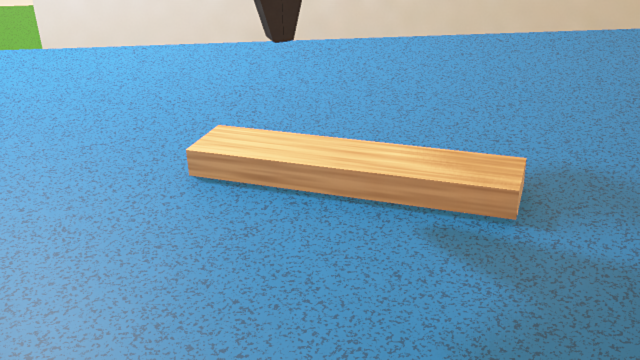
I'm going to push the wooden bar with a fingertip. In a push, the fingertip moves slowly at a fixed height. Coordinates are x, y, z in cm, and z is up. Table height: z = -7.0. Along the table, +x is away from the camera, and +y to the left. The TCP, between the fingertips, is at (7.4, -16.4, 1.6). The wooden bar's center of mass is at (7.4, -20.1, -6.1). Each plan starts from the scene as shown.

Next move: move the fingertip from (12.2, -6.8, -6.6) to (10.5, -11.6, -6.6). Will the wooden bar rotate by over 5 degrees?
No.

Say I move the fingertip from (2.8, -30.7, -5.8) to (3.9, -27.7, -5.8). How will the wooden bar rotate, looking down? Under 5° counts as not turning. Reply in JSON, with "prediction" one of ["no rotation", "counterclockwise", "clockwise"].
{"prediction": "no rotation"}

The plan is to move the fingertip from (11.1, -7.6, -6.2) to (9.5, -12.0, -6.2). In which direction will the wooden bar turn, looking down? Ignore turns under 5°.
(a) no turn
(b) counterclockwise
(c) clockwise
a
